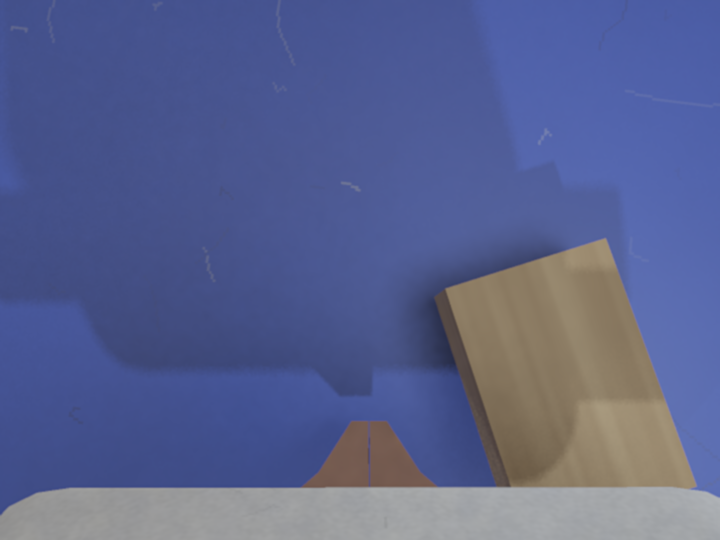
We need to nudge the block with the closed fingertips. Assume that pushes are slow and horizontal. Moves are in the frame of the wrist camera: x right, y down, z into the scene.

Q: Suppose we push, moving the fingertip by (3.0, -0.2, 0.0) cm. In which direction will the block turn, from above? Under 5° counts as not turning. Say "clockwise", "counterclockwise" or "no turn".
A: counterclockwise

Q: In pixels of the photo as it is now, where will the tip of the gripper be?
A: (522, 433)

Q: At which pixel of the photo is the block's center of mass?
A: (552, 382)

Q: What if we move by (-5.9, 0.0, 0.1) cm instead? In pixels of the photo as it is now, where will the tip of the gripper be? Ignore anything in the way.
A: (69, 440)
